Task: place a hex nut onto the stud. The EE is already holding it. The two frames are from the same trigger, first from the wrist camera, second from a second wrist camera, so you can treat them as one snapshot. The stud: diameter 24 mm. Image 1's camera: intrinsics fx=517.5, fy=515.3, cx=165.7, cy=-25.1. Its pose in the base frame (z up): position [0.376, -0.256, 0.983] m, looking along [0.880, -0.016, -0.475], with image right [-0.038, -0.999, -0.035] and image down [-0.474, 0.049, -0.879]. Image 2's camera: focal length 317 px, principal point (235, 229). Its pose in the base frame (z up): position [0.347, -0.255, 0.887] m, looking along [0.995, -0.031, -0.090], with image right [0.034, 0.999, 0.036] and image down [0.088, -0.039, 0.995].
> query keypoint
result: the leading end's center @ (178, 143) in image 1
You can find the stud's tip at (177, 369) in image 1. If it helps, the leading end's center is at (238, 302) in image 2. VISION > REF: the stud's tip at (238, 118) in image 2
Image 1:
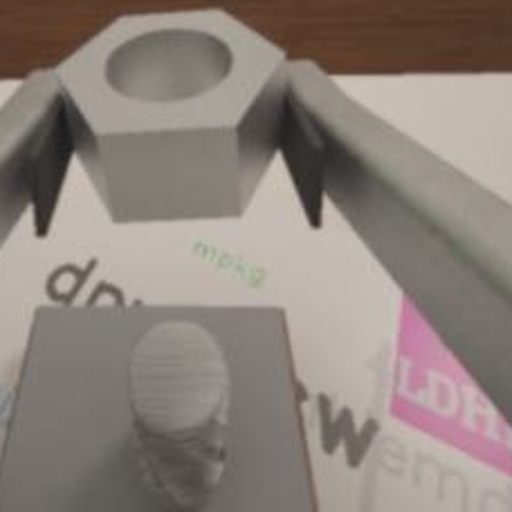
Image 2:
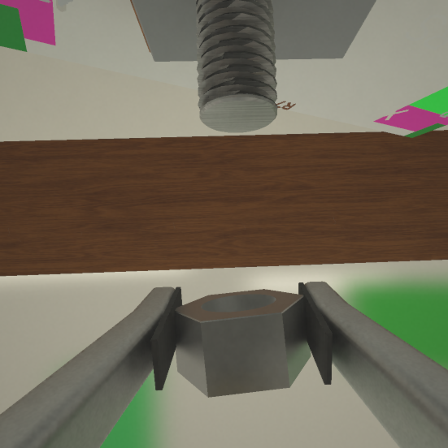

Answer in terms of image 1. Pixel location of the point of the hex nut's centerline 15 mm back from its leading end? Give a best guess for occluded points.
(171, 84)

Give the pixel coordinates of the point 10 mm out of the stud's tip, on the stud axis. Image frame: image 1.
(176, 346)

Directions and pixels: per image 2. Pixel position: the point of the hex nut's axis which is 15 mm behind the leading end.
(243, 347)

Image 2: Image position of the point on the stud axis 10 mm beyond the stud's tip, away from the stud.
(239, 151)

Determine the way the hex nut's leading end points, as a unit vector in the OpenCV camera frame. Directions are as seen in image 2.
[-0.10, -0.99, 0.02]

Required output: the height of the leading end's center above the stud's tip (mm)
55.9

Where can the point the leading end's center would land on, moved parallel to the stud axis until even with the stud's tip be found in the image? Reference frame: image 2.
(232, 138)

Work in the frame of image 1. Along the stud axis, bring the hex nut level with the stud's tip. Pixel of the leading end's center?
(183, 299)

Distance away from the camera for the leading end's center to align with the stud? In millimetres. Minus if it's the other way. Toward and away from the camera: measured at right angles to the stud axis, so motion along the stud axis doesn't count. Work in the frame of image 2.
-15.9

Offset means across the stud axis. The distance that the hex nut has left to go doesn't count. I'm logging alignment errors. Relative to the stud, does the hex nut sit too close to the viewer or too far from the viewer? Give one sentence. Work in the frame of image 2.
It sits too far from the viewer.

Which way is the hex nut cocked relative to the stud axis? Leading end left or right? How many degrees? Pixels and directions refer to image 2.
4° left

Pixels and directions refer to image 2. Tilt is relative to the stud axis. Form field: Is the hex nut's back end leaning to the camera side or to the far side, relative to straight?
The back end leans 4° to the far side.

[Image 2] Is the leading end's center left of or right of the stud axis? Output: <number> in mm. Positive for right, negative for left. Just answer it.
-2.2
